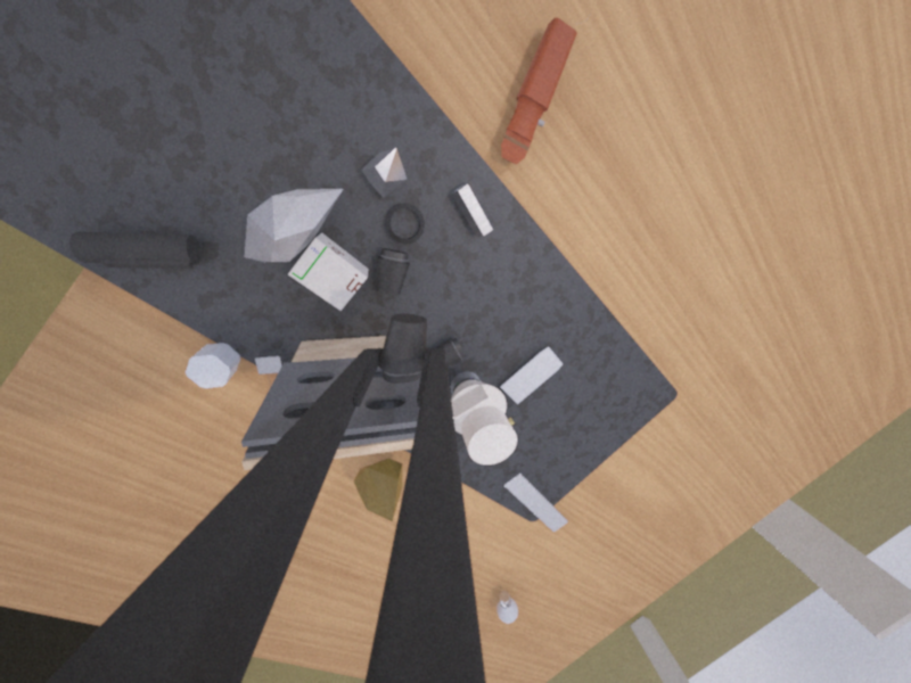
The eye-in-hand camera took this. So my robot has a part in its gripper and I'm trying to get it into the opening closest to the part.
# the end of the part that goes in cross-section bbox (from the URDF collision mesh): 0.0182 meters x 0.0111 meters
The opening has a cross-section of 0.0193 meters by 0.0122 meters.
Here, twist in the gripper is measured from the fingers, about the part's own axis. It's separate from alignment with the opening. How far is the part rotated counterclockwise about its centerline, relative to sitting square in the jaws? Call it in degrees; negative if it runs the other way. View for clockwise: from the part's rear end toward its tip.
30

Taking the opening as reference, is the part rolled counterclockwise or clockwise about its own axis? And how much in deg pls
Counterclockwise, 18°
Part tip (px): (401, 376)
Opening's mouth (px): (385, 401)
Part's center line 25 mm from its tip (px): (408, 327)
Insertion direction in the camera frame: [-0.02, 0.91, 0.40]
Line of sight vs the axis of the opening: 57°
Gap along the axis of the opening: 14.1 mm
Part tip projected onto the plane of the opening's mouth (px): (402, 402)
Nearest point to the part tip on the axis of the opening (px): (383, 376)
